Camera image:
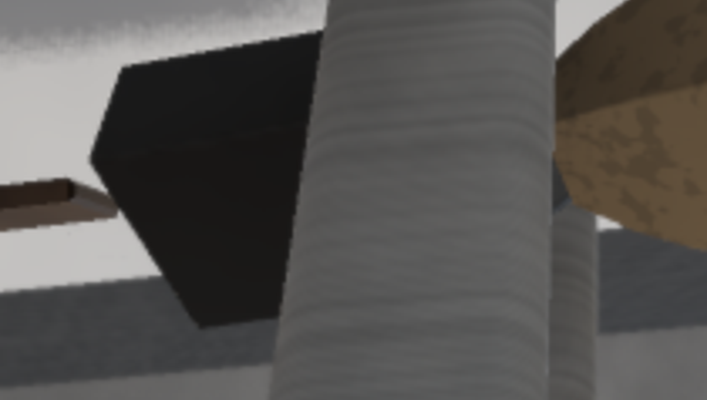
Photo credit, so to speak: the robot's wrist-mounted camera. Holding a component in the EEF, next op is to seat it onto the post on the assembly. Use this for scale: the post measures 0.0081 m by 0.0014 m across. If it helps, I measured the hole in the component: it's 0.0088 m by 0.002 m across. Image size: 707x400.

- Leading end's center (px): (158, 200)
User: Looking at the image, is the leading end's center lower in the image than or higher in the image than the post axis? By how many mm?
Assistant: 0.6 mm lower
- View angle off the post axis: 71.7°
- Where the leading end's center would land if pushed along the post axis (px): (91, 208)
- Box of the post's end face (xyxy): [72, 176, 121, 217]
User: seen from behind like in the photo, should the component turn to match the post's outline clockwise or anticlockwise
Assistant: anticlockwise
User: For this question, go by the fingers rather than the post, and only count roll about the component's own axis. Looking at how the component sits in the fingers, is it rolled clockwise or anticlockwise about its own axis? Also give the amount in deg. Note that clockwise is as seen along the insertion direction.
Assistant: 0.5° anticlockwise
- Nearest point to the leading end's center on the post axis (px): (164, 189)
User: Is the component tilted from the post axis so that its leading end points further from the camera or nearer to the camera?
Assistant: Further
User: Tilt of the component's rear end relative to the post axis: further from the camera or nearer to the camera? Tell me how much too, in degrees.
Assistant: 10.1° nearer
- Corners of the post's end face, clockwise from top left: (72, 176), (119, 194), (121, 217), (74, 200)
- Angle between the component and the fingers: 85.8°
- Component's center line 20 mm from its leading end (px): (489, 147)
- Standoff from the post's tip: 4.0 mm
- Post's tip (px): (97, 197)
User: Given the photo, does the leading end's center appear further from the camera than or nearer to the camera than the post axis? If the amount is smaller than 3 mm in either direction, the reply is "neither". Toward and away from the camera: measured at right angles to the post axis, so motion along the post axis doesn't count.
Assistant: neither
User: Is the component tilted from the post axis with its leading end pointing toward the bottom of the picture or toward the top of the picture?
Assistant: Down
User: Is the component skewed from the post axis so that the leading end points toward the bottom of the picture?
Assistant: Yes
